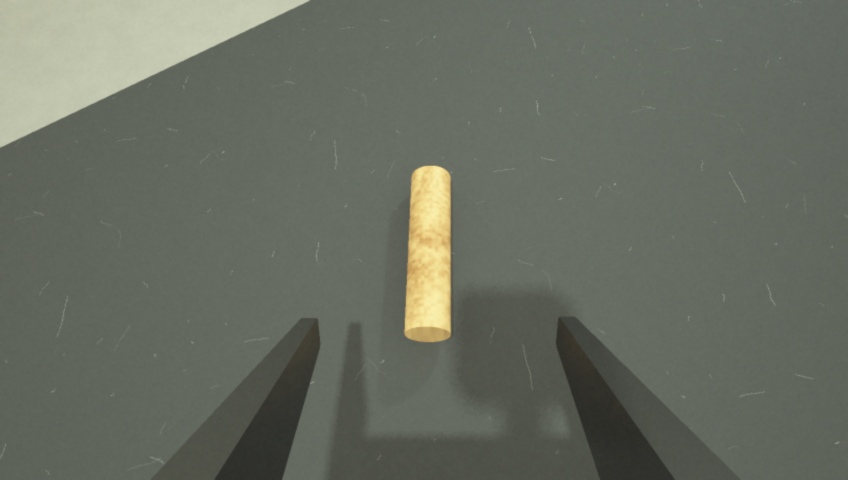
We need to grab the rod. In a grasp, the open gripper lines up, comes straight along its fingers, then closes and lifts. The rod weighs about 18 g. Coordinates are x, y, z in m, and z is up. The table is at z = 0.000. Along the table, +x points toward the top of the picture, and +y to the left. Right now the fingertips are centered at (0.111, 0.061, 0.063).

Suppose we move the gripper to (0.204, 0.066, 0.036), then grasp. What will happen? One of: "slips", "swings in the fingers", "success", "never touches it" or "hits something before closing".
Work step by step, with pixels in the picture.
Open fingertips: (339, 166) and (509, 164)
Their height above the table: 0.036 m
Way in: clear.
Between the pads: nothing. They close 0.014 m to the side of it.
Answer: never touches it
